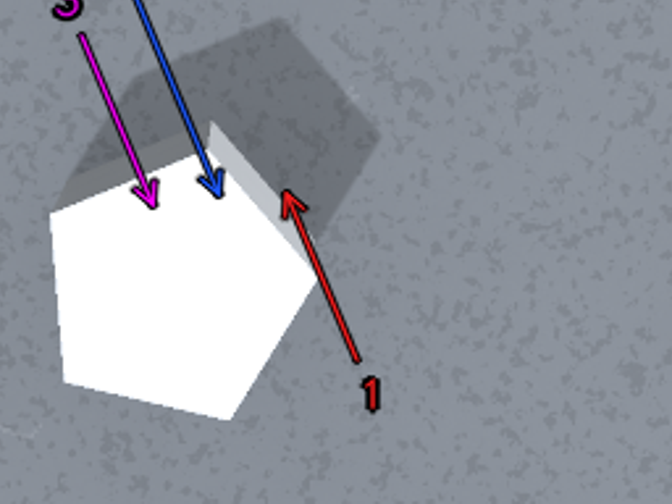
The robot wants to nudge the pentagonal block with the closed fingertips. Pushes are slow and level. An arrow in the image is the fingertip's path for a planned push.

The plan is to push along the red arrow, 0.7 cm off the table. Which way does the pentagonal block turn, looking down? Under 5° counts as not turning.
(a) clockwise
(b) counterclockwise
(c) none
b
